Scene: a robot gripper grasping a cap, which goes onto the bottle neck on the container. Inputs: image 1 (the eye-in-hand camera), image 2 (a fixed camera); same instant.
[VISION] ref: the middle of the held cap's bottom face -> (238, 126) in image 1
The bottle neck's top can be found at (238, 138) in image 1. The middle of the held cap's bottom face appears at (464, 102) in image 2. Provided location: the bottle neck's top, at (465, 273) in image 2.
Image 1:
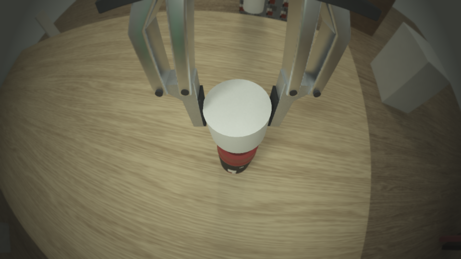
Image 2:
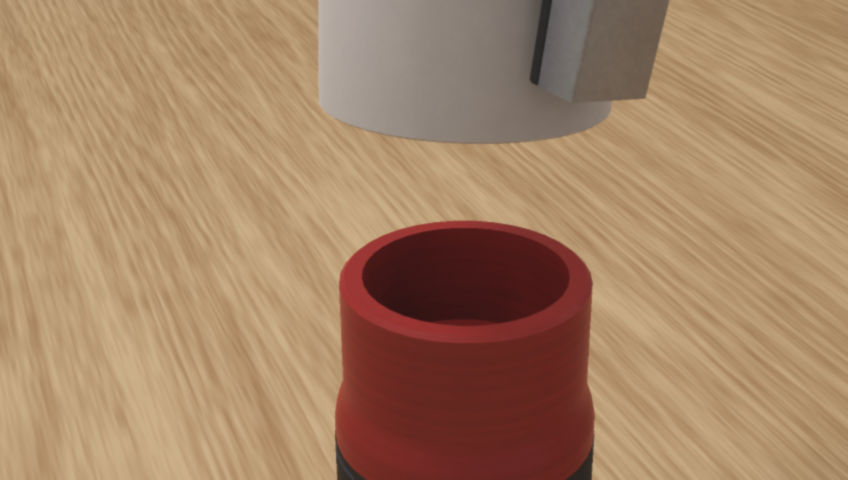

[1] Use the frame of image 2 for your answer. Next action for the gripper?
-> Tilt the cap's rear end 5.8° to the near side, pivoting on its leading end. Move the cap 2 mm to the near side. Then guide it straight on.
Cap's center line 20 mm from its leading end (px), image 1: (237, 113)
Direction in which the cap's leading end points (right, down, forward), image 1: [0.06, 0.43, 0.90]
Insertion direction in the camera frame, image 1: [-0.01, 0.36, 0.93]
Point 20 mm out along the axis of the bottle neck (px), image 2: (466, 156)
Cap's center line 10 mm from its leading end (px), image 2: (466, 36)
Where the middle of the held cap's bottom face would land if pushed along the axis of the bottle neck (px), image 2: (463, 268)
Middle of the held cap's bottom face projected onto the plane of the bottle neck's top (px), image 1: (236, 138)
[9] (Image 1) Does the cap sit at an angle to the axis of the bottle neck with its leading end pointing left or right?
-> Right
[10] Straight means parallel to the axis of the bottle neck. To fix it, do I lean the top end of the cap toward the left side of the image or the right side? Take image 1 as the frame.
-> Right side
